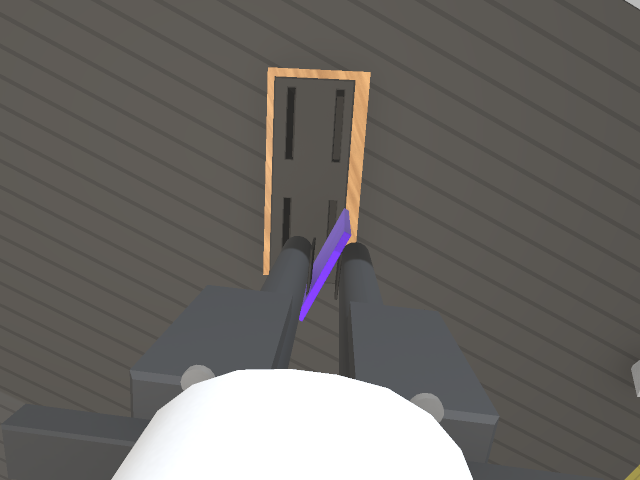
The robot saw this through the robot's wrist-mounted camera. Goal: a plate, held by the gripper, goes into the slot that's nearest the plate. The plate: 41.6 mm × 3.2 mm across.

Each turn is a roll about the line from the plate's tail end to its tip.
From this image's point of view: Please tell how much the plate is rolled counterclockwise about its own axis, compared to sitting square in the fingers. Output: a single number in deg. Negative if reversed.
-22

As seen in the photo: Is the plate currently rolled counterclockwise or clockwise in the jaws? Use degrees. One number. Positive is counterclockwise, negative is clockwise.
-22

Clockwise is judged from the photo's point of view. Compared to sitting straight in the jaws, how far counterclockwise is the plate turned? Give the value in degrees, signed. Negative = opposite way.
-22
